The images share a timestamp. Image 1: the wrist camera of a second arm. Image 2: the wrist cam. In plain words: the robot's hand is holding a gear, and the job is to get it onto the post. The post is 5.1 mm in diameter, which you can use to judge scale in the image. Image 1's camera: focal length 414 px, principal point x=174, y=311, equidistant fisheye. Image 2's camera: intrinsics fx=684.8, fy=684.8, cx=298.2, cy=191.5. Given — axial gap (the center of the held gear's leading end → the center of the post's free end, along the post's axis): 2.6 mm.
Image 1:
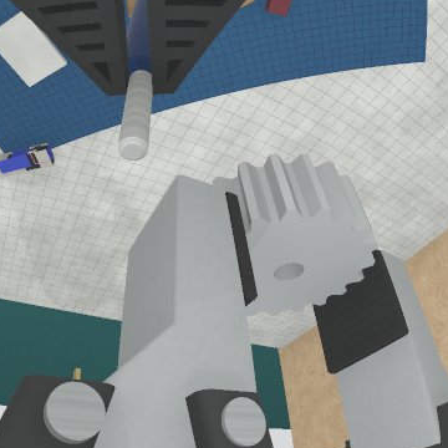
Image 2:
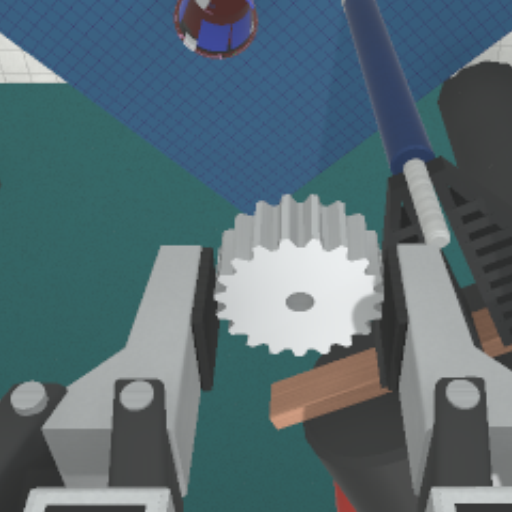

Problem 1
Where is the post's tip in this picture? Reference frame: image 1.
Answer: x=132, y=152
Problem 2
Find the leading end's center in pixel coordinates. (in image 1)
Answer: x=275, y=218
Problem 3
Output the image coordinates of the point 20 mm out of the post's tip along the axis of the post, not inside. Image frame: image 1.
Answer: x=122, y=245
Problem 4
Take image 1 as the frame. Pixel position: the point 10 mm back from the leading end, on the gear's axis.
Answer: x=286, y=262
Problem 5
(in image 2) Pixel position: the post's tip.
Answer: x=439, y=242
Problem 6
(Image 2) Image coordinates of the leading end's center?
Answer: x=299, y=256
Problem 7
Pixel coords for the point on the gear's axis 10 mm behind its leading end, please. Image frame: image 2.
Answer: x=299, y=294
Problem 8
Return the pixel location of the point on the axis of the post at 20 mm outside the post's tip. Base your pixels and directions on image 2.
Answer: x=464, y=318
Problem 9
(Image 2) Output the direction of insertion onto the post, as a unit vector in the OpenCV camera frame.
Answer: [-0.07, -0.62, 0.78]
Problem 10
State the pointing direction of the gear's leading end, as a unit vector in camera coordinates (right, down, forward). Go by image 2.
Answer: [0.00, -0.63, 0.78]
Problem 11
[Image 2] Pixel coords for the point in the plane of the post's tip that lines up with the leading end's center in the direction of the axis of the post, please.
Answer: x=298, y=247
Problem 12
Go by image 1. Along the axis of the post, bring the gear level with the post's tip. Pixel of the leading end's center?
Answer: x=273, y=208
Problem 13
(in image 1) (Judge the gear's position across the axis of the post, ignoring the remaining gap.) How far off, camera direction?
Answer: 15.9 mm too far from the camera.
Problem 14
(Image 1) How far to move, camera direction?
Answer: 15.9 mm toward the camera.
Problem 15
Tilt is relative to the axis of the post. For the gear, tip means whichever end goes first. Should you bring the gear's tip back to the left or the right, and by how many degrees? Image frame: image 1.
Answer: The right, 3°
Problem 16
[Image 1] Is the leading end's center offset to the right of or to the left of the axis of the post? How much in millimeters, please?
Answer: right, 23.7 mm
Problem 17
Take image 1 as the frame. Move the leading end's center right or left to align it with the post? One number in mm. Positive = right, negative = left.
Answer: -23.7
